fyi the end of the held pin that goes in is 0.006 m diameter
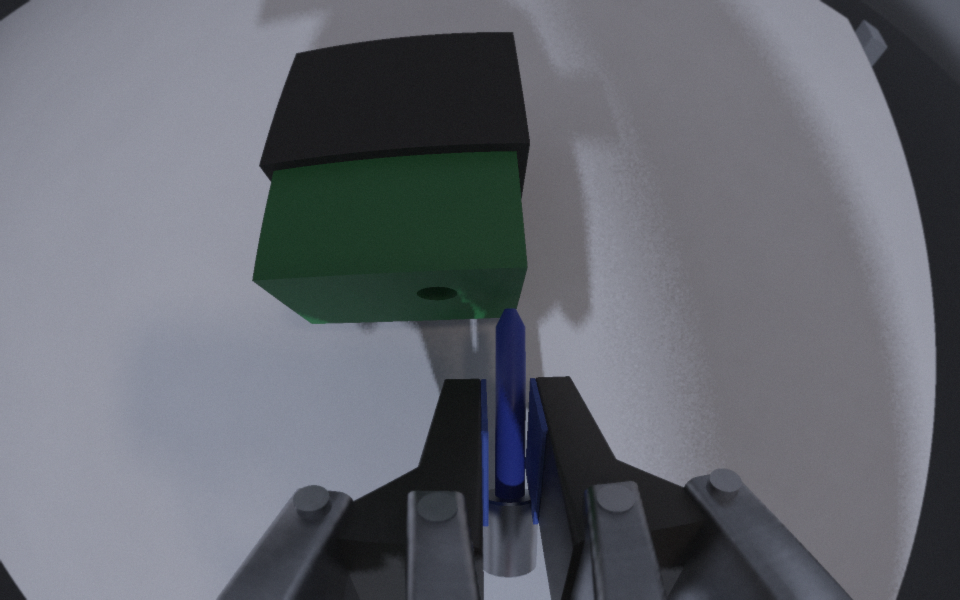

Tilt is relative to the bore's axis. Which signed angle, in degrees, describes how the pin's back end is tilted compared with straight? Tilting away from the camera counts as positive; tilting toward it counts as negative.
+9°
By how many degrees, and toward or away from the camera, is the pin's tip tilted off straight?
9 degrees, toward the camera.
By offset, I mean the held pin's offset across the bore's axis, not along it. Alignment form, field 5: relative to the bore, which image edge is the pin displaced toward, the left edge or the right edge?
Right edge
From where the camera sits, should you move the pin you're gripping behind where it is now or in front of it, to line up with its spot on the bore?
In front
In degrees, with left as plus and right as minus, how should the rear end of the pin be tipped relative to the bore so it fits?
-2°
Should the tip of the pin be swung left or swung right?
It should be swung left.
